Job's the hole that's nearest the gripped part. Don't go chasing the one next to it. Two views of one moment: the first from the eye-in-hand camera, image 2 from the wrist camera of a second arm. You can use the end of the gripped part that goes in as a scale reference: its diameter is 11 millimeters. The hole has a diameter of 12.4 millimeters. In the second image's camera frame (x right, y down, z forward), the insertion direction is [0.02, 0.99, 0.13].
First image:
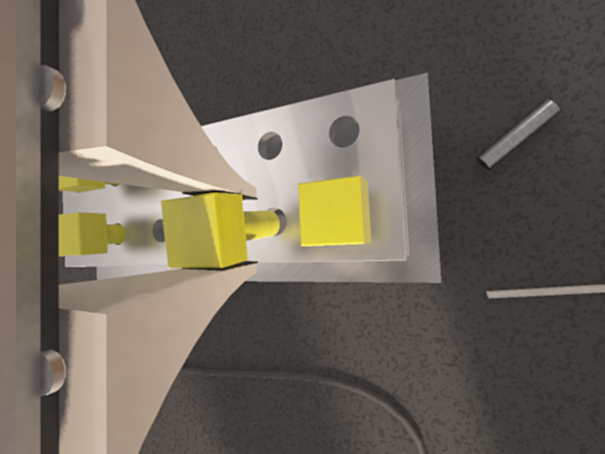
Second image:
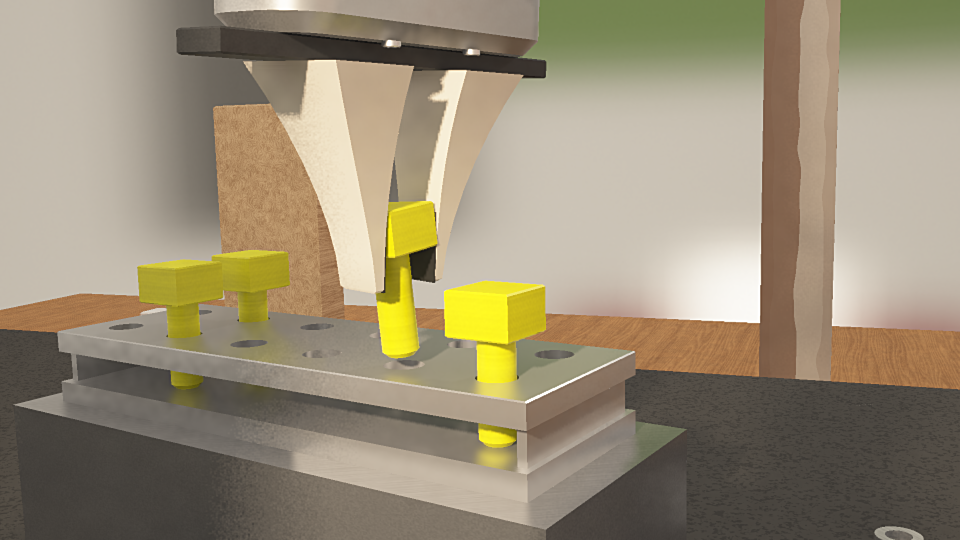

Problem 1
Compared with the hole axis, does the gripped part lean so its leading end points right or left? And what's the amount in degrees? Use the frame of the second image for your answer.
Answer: 4° right
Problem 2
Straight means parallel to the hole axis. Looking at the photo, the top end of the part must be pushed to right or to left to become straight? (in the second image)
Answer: right
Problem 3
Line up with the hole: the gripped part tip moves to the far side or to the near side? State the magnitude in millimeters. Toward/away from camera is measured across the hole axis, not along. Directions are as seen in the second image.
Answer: 0.5 mm to the far side
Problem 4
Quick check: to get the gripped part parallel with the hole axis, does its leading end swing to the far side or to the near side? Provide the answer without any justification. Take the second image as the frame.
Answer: near side
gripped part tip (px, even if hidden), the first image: x=269, y=223
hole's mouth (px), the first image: x=273, y=221
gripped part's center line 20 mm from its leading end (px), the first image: x=241, y=226
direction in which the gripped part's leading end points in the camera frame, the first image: [0.41, -0.08, 0.91]
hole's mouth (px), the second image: x=403, y=364
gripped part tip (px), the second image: x=401, y=354
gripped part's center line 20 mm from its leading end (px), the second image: x=393, y=288
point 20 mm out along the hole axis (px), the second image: x=401, y=298
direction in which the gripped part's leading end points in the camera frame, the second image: [0.10, 0.98, 0.18]
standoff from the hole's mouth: 3.3 mm
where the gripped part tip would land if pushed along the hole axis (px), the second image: x=401, y=365
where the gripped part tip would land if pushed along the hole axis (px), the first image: x=273, y=223
